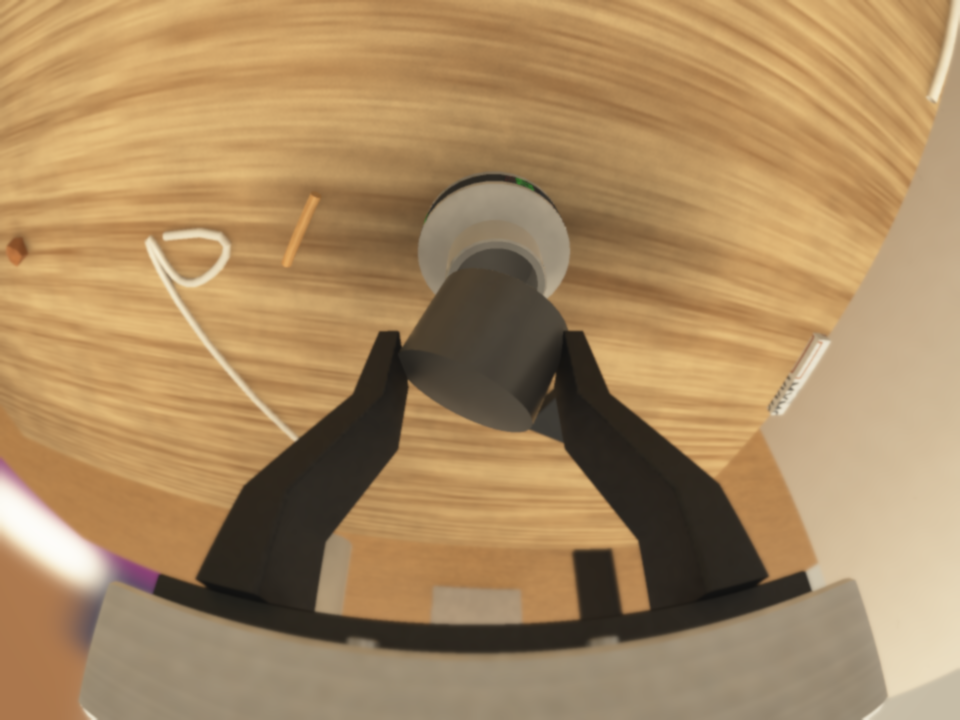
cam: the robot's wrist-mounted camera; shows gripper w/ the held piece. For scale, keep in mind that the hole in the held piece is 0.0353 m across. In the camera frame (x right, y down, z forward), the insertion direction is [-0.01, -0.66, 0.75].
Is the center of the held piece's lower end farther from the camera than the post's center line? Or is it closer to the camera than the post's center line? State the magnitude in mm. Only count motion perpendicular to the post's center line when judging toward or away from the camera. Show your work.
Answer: Leading end at (504, 316), post at (496, 286)
Gap along the axis ≈ 16.9 mm
Pushed straight on, it lands at (501, 286)
Its miss has a component of 0.6 px farther from the camera
Scale that way ≈ 2.63 px/mm
Offset = 0.6 / 2.63 = 0.2 mm
So: Farther, 0.2 mm
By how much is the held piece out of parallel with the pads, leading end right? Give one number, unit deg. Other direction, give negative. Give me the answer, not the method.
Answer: 26
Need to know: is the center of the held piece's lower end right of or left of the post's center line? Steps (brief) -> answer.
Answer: Leading end at (504, 316), post at (496, 286)
Gap along the axis ≈ 16.9 mm
Pushed straight on, it lands at (501, 286)
Its miss has a component of 5.6 px right
Scale that way ≈ 3.1 px/mm
Offset = 5.6 / 3.1 = 1.8 mm
So: Right
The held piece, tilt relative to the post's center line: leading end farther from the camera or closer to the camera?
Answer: Closer
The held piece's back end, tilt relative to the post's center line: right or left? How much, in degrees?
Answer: Left, 27°
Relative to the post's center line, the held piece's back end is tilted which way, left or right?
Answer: Left
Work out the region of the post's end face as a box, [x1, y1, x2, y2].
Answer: [446, 241, 544, 325]
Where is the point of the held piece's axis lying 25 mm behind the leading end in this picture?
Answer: (465, 389)
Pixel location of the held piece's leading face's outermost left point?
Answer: (444, 295)
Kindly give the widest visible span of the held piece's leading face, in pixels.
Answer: 137 px
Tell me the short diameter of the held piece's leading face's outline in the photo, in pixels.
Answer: 70 px
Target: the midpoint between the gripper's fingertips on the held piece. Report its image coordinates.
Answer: (481, 361)
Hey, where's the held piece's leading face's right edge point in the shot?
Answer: (568, 339)
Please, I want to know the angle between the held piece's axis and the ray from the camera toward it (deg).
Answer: 60°
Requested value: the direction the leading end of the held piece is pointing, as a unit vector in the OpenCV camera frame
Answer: [0.43, -0.81, 0.40]
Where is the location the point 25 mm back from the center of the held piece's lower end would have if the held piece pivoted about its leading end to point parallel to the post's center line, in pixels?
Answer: (508, 376)
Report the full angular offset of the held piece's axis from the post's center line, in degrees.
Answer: 34°
